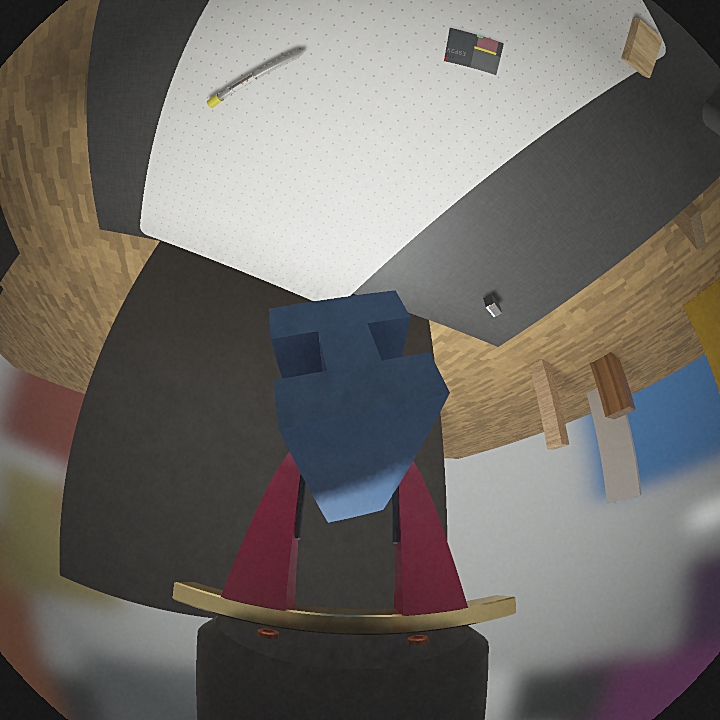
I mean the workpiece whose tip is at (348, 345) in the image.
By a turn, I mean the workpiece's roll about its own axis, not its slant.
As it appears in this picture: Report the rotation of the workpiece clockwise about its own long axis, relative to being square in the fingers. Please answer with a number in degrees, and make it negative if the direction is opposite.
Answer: -16.0
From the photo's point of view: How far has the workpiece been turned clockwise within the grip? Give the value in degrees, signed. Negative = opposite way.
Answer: -16.0
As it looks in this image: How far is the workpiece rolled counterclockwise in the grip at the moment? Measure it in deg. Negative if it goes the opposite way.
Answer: 16.0
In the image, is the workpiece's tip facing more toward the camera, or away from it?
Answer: Toward
